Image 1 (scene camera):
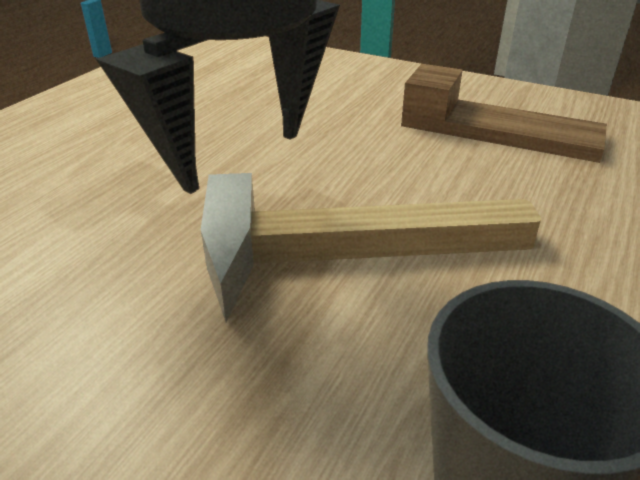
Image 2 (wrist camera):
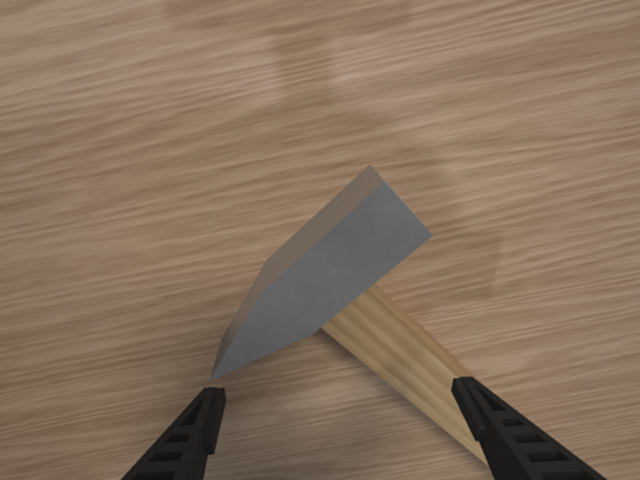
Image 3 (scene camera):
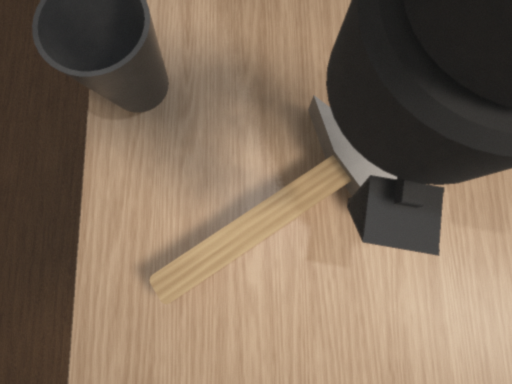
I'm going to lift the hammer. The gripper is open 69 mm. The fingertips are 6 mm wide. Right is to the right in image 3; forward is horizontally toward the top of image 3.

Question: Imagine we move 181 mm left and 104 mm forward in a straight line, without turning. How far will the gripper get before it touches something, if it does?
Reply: About 167 mm
